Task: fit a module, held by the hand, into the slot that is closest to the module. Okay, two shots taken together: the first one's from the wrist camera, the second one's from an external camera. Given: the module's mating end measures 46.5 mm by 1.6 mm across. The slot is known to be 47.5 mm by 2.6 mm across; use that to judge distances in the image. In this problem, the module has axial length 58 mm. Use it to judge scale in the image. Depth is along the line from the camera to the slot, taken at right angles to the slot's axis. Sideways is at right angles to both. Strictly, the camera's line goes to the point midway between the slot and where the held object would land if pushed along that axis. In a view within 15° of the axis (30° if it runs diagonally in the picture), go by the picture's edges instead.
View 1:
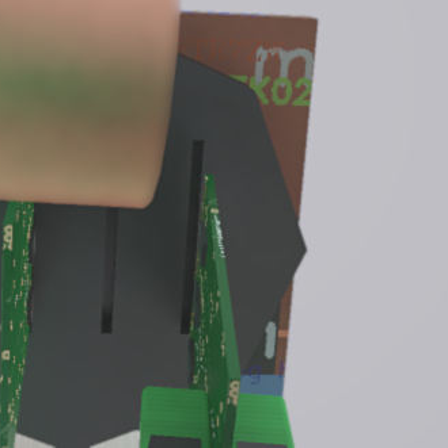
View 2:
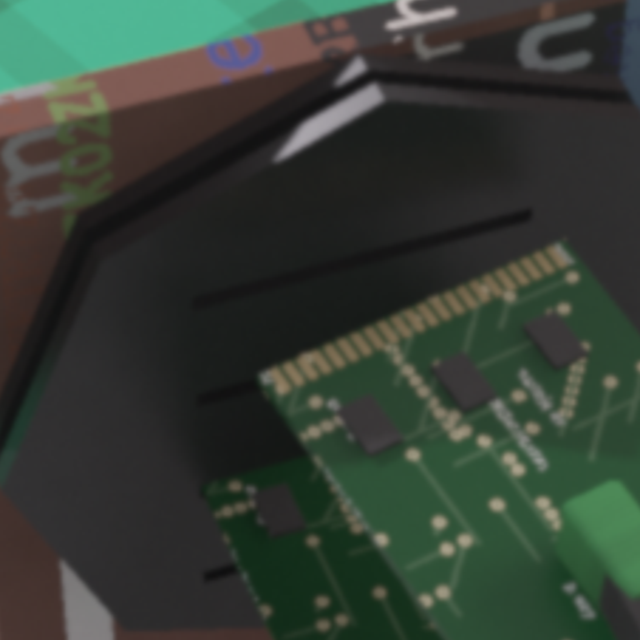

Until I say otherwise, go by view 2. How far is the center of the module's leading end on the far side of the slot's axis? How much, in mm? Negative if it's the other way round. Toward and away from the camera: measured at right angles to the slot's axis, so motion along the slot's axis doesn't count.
1
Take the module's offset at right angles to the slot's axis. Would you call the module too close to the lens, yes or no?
No
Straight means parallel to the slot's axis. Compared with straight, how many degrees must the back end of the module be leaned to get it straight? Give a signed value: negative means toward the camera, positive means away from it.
-9°
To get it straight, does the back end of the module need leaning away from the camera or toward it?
Toward the camera
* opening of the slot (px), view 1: (191, 239)
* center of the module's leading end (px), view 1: (199, 269)
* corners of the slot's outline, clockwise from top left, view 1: (192, 139), (204, 140), (190, 334), (179, 334)
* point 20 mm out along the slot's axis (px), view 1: (206, 277)
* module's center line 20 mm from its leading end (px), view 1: (204, 330)
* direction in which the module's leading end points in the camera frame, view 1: [0.04, -0.34, 0.94]
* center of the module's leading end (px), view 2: (413, 308)
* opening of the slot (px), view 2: (365, 258)
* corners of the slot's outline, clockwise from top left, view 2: (192, 297), (532, 207), (531, 221), (193, 311)
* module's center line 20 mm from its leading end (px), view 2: (496, 418)
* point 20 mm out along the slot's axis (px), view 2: (422, 364)
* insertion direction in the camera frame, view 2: [-0.42, -0.71, 0.56]
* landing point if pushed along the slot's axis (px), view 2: (382, 252)
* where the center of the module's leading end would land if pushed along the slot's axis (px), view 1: (192, 249)
